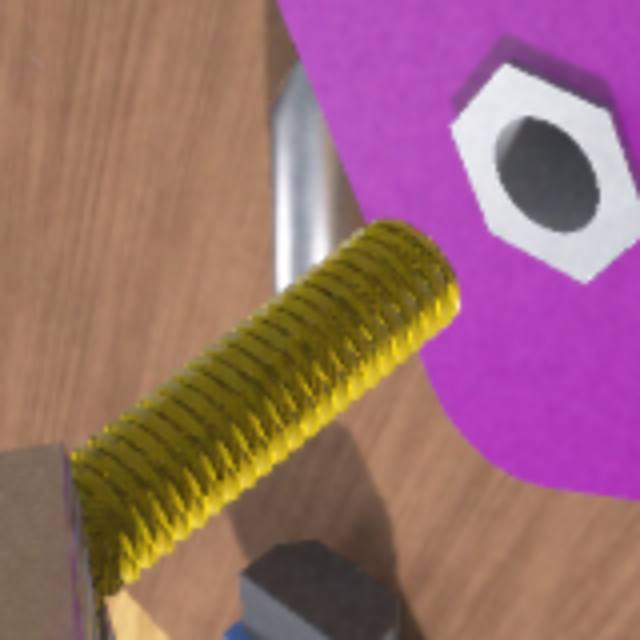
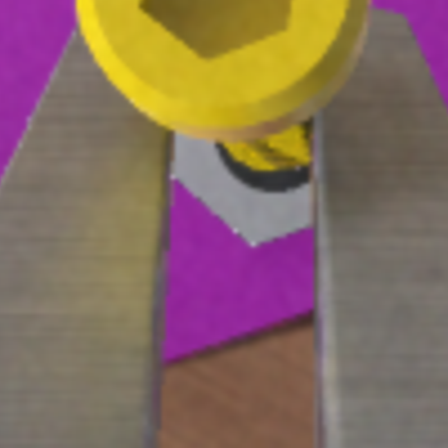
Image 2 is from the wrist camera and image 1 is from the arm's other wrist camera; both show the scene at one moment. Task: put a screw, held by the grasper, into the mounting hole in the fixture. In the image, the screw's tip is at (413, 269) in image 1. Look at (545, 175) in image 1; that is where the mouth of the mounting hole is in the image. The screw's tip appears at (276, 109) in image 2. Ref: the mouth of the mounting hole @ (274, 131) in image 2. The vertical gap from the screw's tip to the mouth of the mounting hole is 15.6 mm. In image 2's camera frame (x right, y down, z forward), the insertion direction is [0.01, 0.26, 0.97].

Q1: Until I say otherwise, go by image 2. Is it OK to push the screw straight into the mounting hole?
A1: No. Tilt the screw's rear end 4 deg right, pivoting on its tip. Then slide it straight in.
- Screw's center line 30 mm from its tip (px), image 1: (126, 497)
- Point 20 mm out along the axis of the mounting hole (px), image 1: (373, 296)
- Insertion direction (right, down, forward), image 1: [0.76, -0.49, 0.42]
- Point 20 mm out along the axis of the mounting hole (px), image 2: (278, 102)
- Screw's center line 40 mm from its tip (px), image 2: (241, 26)
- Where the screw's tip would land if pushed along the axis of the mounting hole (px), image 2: (273, 131)
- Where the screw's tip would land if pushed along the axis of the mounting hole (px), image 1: (545, 176)
